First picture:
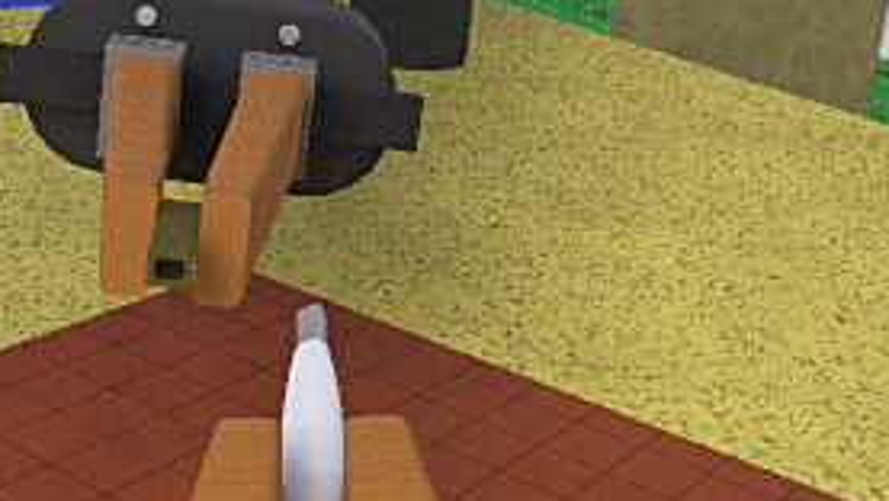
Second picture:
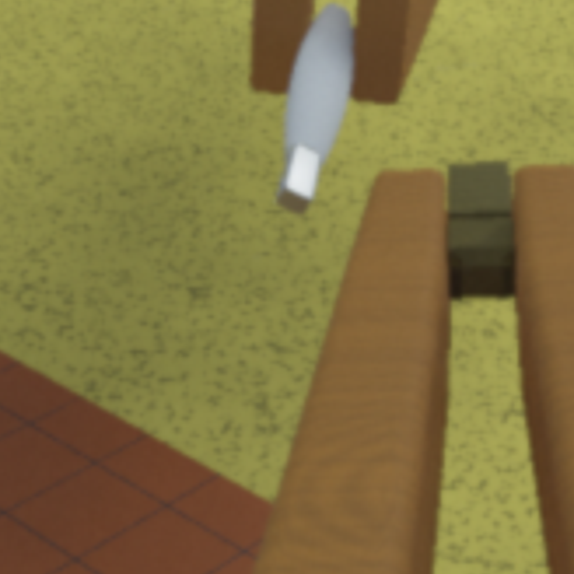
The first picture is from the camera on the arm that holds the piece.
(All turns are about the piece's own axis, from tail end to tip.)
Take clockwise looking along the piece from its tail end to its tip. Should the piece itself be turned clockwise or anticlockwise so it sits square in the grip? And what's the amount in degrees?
clockwise, 23 degrees

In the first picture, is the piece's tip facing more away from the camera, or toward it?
away

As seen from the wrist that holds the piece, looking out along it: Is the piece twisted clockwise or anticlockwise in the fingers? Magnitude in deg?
anticlockwise, 23 degrees
